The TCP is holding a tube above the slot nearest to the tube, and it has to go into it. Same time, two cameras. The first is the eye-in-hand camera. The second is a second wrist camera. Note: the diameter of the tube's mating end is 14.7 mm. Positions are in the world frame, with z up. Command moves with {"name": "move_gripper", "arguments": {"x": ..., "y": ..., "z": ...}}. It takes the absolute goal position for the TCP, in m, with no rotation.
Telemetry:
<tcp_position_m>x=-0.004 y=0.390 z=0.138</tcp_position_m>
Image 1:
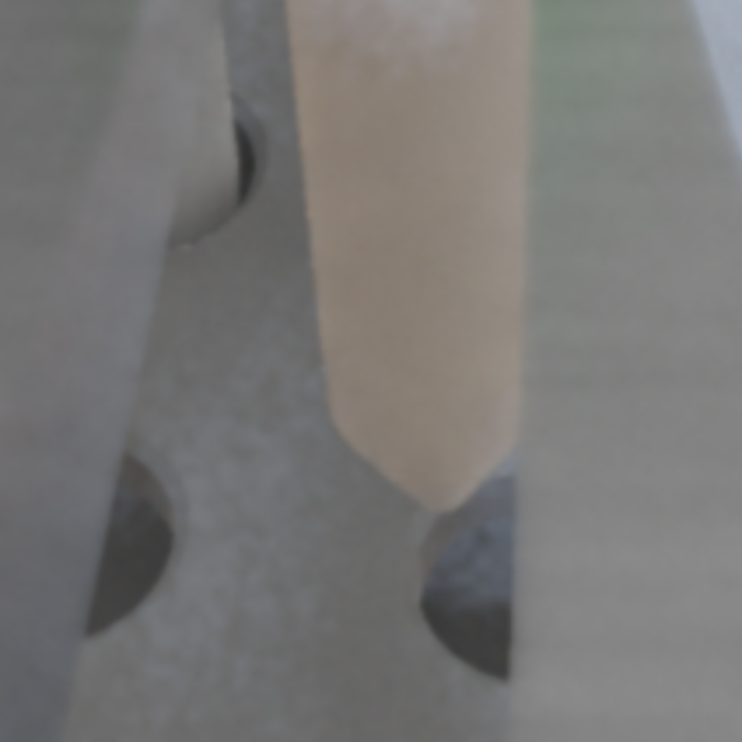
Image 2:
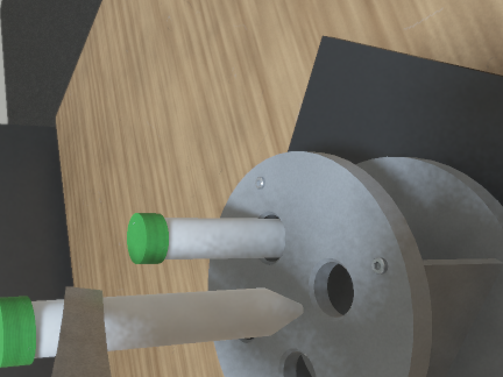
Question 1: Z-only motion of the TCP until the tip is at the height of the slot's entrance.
{"name": "move_gripper", "arguments": {"x": -0.004, "y": 0.390, "z": 0.128}}
